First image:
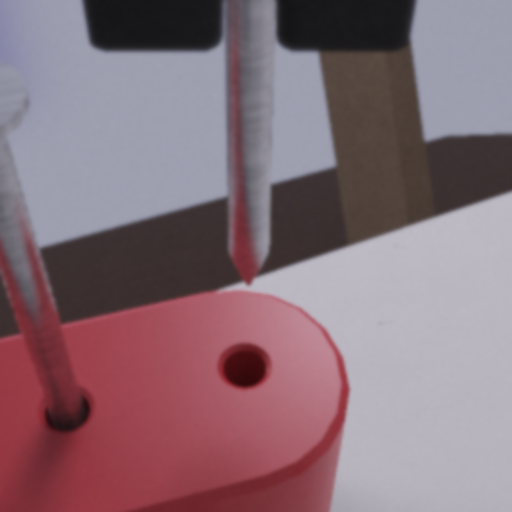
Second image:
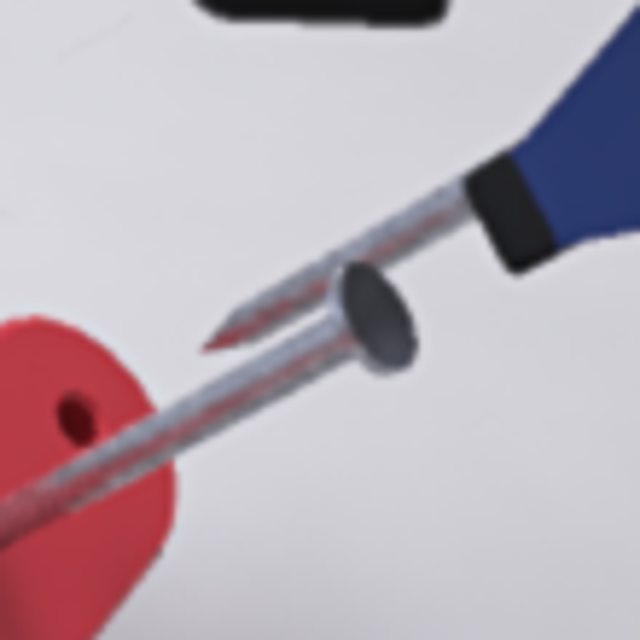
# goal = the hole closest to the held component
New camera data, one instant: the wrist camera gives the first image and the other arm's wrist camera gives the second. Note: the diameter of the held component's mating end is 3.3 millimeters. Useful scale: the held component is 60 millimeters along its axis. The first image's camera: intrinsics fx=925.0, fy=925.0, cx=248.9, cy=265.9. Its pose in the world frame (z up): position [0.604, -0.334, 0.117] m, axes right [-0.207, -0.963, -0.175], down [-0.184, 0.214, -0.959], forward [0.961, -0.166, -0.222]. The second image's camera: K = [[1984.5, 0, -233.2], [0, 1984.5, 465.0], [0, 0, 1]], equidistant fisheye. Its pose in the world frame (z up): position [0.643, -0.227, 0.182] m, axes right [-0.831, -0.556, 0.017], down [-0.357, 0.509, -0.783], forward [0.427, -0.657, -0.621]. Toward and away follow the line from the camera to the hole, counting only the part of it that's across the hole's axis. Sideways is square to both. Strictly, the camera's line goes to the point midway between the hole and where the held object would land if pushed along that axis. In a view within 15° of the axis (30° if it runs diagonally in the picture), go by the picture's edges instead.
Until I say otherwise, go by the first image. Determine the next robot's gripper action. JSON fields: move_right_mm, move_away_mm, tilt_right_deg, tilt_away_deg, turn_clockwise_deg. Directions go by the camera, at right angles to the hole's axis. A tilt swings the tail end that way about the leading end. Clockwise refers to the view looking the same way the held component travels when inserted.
{"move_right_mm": -0.4, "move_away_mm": 0.0, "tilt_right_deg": 0, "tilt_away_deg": 0, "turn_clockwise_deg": 0}
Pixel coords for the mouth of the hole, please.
(244, 365)
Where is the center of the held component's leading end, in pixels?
(248, 284)
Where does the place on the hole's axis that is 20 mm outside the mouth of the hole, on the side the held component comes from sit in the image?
(243, 237)
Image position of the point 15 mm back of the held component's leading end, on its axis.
(248, 165)
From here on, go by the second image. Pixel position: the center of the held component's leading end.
(201, 351)
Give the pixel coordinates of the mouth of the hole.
(81, 421)
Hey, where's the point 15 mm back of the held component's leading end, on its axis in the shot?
(347, 267)
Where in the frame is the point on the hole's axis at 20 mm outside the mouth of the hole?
(259, 317)
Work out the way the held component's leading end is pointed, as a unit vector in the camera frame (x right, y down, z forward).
[-0.55, 0.36, 0.75]
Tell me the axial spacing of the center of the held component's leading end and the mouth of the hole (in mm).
13.6
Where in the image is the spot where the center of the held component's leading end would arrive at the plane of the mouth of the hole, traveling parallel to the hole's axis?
(84, 419)
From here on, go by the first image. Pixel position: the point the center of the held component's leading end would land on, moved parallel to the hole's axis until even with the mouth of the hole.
(248, 365)
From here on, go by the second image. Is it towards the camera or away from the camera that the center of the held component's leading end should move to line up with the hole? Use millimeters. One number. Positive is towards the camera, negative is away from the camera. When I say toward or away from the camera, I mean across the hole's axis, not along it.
0.4
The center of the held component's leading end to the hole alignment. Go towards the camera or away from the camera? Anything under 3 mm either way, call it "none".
none
